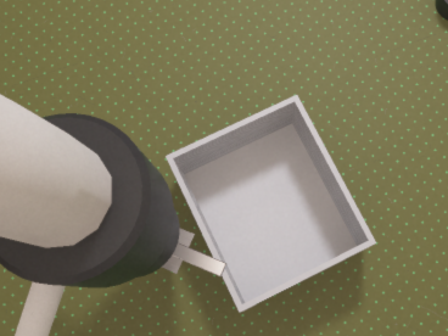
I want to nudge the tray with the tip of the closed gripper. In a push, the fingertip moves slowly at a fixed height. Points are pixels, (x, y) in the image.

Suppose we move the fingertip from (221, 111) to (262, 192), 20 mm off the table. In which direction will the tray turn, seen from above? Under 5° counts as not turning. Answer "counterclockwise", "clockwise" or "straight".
straight
